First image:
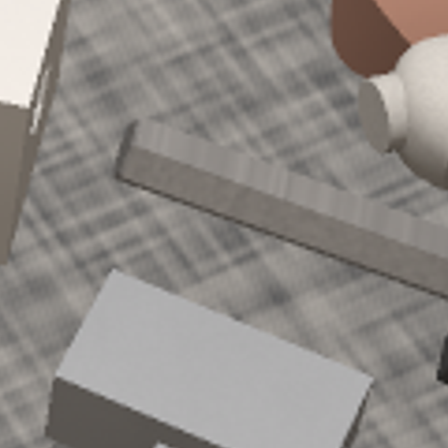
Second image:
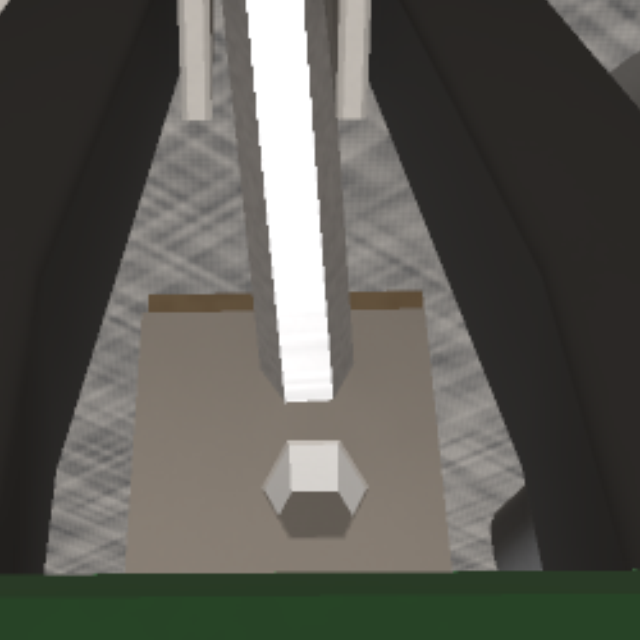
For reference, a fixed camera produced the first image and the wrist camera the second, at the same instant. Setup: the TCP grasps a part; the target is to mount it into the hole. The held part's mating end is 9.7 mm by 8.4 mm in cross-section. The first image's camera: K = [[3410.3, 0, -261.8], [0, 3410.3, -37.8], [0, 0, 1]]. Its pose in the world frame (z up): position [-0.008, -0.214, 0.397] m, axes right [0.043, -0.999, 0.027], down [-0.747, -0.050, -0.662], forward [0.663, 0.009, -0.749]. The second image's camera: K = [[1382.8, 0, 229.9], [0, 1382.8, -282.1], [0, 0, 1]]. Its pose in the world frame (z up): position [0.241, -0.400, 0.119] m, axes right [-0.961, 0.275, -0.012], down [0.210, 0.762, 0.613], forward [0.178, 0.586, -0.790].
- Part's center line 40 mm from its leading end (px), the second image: (280, 56)
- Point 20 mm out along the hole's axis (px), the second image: (312, 394)

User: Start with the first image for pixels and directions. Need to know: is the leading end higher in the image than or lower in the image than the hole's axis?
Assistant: Lower

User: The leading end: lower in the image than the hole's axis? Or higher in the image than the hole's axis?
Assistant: Lower
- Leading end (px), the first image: (124, 147)

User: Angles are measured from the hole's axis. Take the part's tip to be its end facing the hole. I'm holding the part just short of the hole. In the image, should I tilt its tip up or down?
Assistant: Down

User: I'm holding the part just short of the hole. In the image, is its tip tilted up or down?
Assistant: Up
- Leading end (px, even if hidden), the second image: (307, 370)
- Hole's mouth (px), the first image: (41, 97)
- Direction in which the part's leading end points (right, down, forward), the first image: [-0.94, -0.34, -0.05]

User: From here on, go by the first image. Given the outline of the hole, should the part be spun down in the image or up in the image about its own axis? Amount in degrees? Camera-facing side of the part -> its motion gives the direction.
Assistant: Up, 1.7°

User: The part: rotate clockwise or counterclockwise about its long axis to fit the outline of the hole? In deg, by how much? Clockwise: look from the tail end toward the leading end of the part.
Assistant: Clockwise, 1.7°

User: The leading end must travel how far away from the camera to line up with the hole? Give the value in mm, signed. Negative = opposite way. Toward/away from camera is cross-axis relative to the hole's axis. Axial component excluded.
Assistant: -5.3

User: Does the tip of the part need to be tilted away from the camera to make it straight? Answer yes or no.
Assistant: yes

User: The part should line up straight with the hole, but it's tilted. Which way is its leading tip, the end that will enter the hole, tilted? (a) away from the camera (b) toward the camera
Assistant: b
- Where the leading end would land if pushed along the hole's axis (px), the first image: (37, 126)
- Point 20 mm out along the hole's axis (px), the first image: (192, 132)
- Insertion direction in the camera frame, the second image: [0.05, 0.79, 0.61]
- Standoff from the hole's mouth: 11.8 mm
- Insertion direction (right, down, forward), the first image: [-0.96, -0.22, 0.16]
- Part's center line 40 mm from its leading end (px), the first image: (407, 249)
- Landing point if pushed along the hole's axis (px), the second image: (309, 424)
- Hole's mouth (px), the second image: (315, 488)
